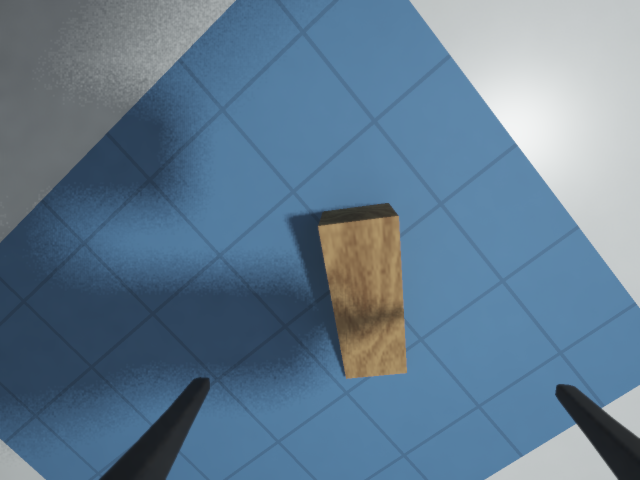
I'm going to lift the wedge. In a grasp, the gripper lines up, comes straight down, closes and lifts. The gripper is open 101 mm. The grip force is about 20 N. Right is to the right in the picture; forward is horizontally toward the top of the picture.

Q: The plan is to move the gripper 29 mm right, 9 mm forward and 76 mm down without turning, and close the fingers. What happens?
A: It's held firmly, and lifts cleanly.

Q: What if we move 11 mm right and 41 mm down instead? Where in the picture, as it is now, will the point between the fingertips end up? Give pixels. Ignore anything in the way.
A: (398, 327)

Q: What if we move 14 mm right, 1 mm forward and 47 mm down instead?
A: (404, 318)
